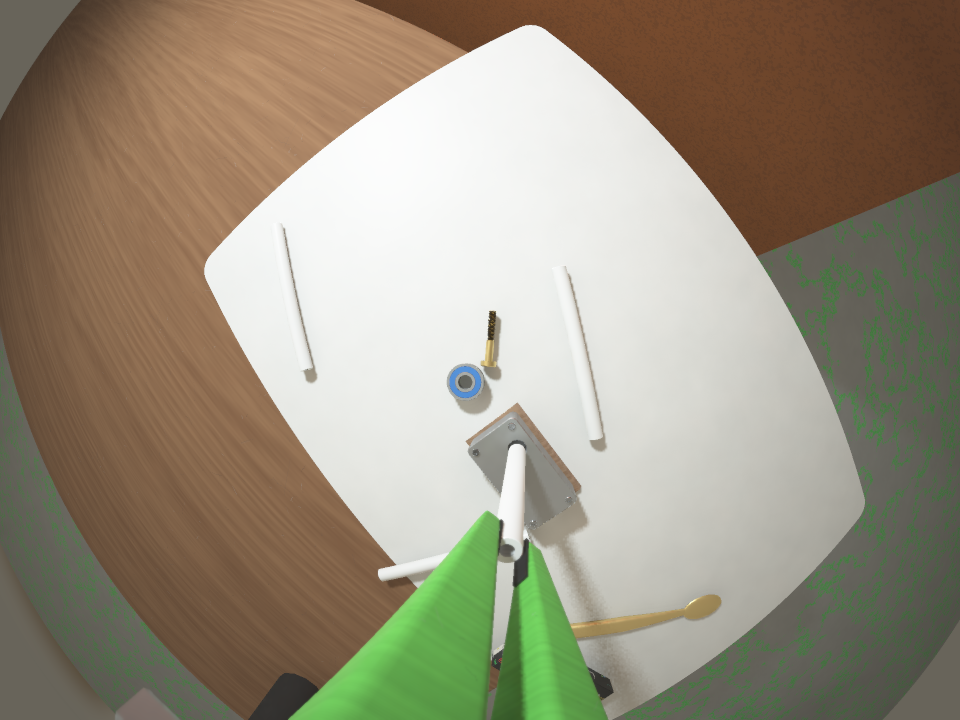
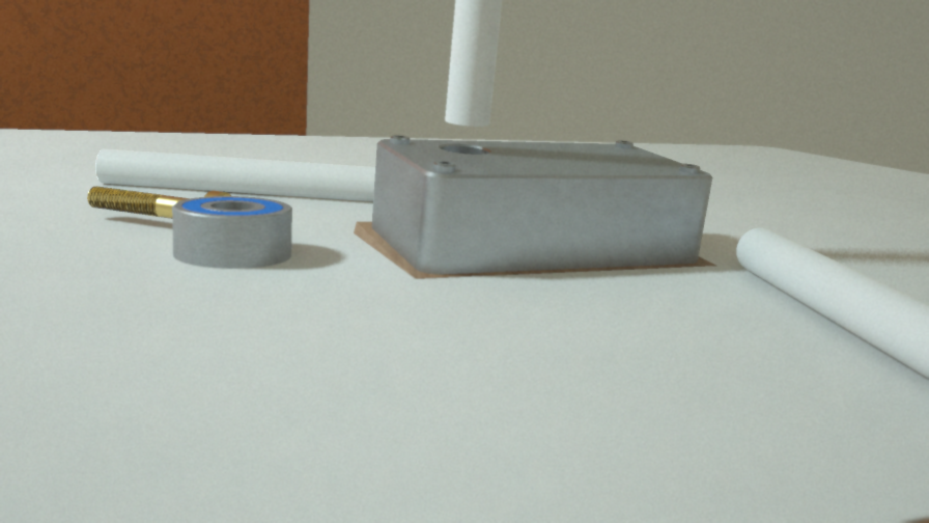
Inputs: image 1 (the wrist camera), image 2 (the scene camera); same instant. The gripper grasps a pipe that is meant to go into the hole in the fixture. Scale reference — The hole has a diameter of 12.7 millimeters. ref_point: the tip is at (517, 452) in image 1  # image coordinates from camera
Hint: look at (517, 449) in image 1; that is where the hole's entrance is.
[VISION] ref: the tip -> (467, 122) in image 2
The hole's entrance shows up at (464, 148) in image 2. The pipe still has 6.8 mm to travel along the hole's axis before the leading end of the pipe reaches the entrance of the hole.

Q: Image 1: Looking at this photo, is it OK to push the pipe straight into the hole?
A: Yes. It's lined up and straight, so push it straight in.
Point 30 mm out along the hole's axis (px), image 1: (516, 462)
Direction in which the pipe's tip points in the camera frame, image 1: [0.12, -0.05, 0.99]
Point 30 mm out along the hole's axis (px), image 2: (476, 28)
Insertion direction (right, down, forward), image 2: [-0.09, 0.95, 0.30]
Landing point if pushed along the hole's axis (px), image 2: (464, 148)
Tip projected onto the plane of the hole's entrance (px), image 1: (517, 449)
